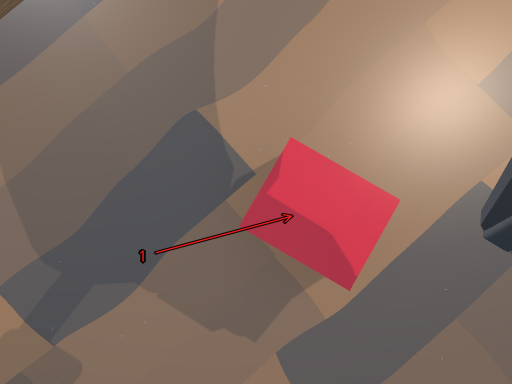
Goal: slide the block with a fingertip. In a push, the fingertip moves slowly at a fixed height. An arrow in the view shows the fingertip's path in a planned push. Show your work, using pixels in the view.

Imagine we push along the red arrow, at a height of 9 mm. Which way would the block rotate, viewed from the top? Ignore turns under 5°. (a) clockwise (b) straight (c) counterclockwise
Center of mass: (312, 212)
Path: (155, 252) to (291, 216)
Looking along the push, its line passes 1 mm left of the center of mass.
The fingertip meets that side 42° from head-on, so it slides along it, and the force ends up left of the center of mass.
That turns it clockwise.
Answer: a
